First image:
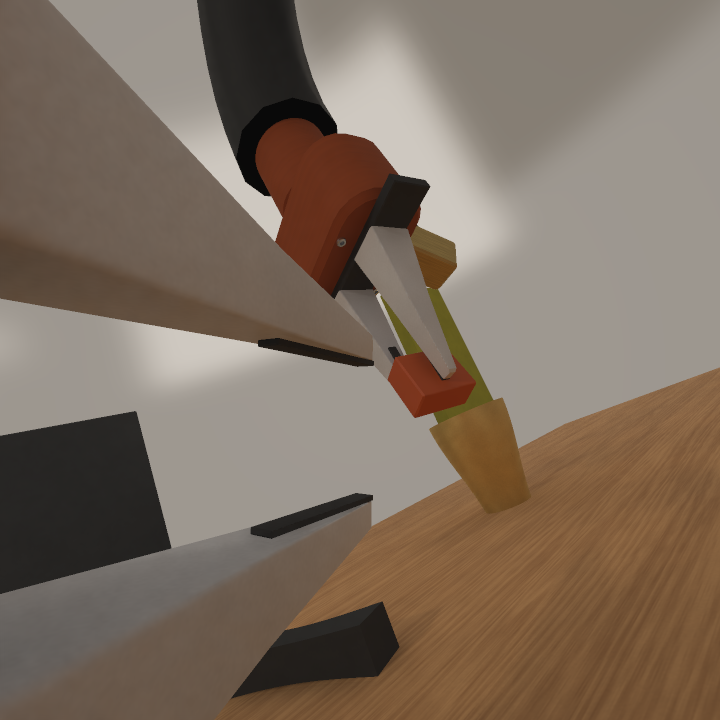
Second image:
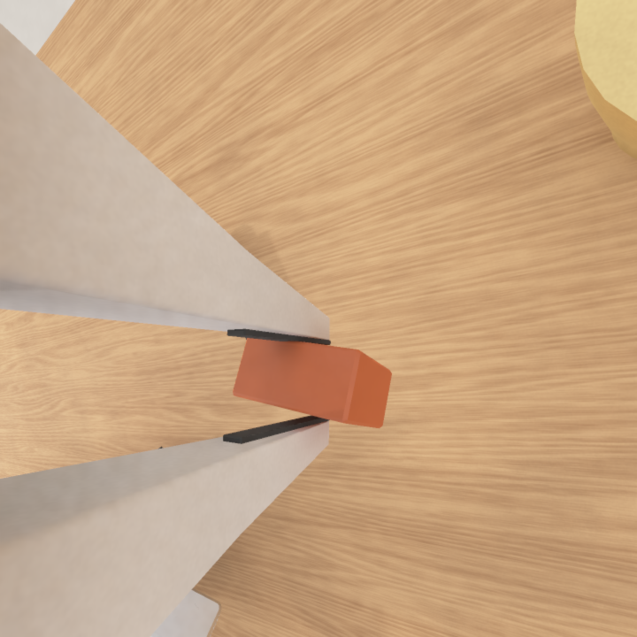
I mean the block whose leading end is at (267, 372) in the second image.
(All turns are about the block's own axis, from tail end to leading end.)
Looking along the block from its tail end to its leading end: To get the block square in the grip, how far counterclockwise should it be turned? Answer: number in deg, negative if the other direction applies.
11

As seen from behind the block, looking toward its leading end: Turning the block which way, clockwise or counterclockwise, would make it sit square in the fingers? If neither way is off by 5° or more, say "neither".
counterclockwise

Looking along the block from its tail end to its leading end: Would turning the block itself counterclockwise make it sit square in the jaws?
yes
